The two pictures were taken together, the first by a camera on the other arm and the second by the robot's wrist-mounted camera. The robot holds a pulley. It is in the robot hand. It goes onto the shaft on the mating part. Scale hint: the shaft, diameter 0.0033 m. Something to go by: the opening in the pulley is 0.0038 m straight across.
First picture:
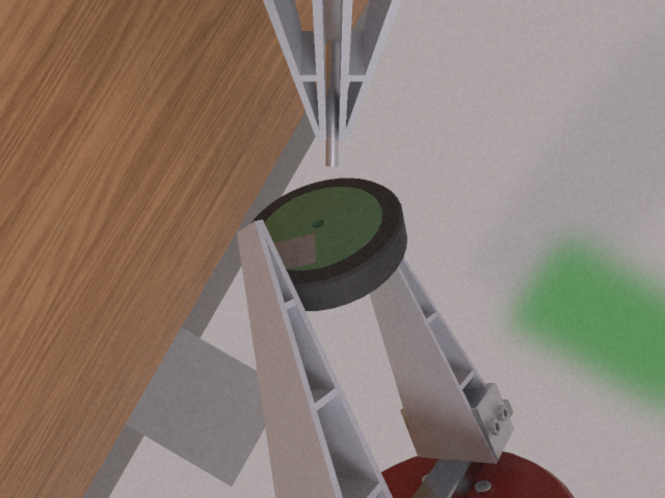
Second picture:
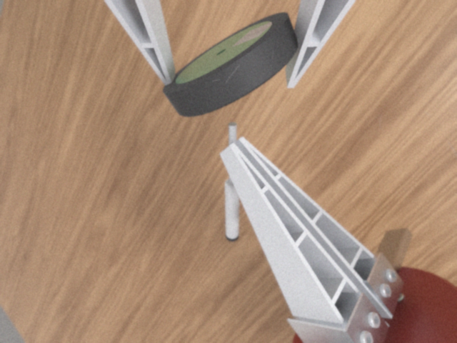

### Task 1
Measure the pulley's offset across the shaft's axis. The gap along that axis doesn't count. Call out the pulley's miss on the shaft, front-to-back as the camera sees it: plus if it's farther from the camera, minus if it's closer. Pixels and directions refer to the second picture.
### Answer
+4.5 mm
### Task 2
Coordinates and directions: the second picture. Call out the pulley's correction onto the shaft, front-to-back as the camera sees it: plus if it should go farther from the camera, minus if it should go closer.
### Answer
-4.5 mm
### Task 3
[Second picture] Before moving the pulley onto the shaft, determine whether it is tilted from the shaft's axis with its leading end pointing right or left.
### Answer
right
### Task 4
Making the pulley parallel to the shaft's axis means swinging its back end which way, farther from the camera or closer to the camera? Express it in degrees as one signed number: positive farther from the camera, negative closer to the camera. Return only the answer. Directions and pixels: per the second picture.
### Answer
-3
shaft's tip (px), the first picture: [331, 166]
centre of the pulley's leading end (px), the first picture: [317, 223]
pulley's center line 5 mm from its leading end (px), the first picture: [322, 236]
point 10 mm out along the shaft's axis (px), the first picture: [331, 203]
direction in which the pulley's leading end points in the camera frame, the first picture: [-0.26, -0.73, -0.63]
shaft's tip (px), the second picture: [232, 124]
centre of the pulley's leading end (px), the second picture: [234, 77]
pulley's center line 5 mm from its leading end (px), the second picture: [227, 64]
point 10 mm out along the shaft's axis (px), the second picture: [232, 99]
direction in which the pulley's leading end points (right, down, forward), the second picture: [0.48, 0.71, 0.51]
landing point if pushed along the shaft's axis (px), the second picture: [234, 118]
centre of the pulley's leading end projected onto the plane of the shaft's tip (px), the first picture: [318, 165]
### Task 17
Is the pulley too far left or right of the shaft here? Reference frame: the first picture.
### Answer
left
